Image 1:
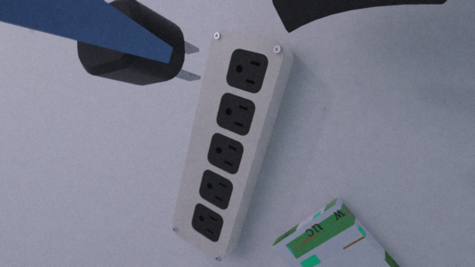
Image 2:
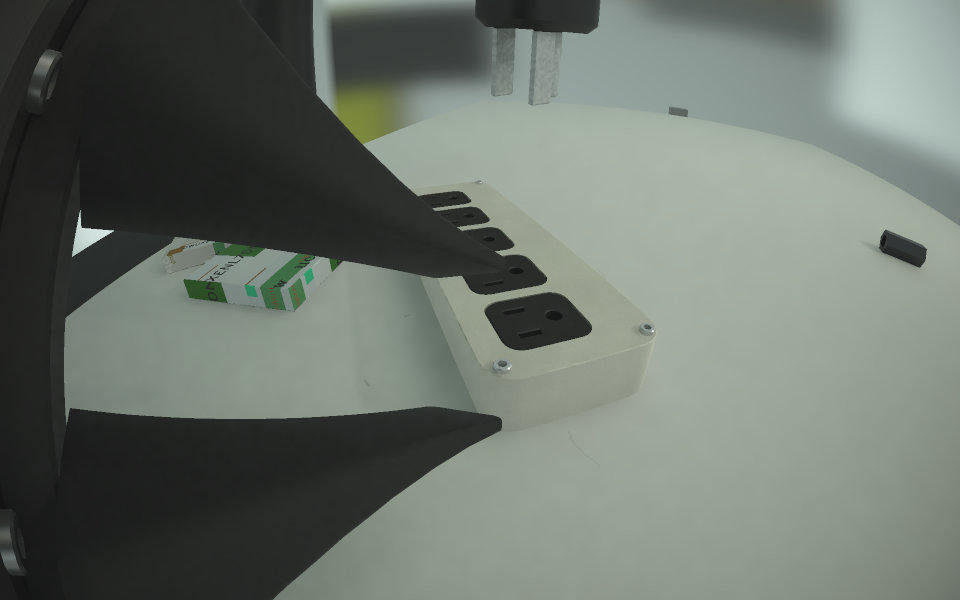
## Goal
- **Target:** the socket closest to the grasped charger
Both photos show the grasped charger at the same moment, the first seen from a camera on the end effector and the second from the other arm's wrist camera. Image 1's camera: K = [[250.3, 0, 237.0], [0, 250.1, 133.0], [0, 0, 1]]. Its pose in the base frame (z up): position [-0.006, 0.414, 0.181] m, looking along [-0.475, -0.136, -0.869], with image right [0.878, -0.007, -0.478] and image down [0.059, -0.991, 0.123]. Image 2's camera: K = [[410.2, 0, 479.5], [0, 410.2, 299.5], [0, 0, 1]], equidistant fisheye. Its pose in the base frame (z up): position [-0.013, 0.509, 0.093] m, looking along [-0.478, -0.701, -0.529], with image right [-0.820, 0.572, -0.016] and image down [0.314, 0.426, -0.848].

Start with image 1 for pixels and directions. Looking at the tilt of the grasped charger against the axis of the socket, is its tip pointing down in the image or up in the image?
Down
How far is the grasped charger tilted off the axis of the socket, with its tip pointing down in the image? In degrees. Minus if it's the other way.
8
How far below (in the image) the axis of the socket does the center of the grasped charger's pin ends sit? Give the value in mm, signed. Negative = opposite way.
4.0
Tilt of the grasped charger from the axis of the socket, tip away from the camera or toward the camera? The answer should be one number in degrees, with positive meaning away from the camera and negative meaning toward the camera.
1
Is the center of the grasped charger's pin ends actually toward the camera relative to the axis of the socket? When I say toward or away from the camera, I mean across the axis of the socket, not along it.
Yes
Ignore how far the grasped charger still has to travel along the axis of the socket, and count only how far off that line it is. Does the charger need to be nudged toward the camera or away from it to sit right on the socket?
Away from it
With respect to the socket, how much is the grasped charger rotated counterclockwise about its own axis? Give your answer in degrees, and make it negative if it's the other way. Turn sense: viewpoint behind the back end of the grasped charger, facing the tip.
24
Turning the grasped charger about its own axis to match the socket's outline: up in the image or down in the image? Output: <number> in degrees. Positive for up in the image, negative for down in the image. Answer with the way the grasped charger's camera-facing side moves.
-24
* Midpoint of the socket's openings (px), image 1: (246, 70)
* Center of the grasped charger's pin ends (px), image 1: (185, 67)
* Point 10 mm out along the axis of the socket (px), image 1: (239, 69)
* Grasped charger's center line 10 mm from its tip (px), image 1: (171, 61)
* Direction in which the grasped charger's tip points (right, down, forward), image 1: [0.44, 0.00, 0.90]
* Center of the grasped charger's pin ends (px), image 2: (533, 97)
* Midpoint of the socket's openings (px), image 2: (537, 318)
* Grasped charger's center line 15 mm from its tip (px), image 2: (537, 40)
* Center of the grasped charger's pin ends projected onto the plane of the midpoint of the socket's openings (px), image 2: (526, 312)
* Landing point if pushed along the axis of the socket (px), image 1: (247, 77)
